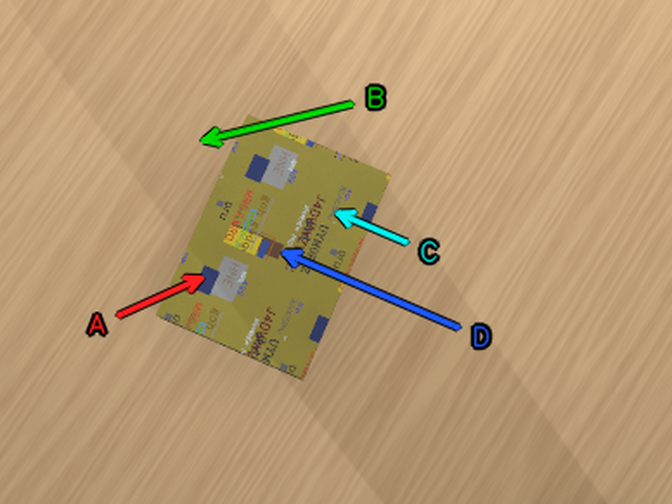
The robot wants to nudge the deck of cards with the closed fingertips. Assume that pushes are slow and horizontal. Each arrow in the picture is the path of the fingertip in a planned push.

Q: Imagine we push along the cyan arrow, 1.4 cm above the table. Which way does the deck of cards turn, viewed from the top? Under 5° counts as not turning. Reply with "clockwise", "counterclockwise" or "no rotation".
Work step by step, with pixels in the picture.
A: The push goes from (406, 242) to (338, 213).
In the picture, it goes mostly left.
The center of mass is at (275, 247).
The push's line passes above the center of mass.
Pushing left, above the center of mass, turns it counterclockwise.
Answer: counterclockwise
